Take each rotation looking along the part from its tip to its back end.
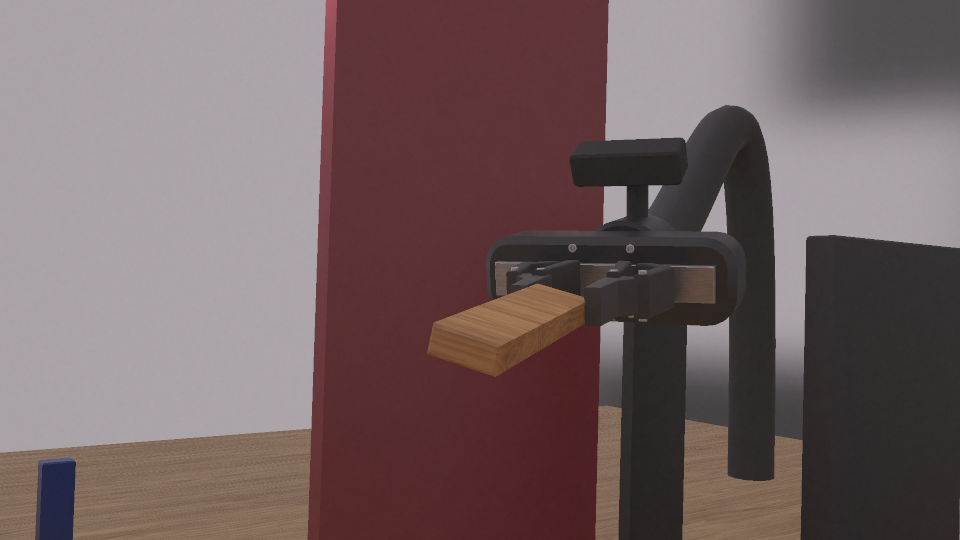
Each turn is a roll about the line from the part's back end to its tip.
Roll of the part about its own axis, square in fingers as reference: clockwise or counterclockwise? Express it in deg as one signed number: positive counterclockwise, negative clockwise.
-14
